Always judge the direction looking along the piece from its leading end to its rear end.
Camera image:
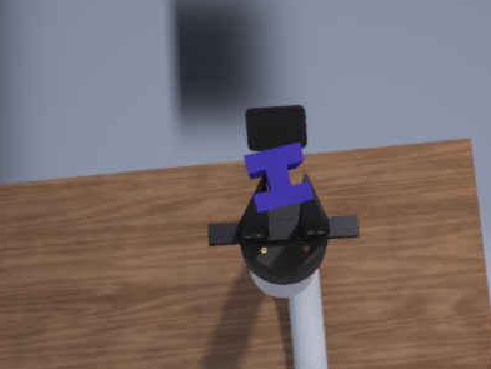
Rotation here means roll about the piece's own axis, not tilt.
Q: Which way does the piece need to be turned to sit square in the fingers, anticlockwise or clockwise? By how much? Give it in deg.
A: clockwise, 10 degrees
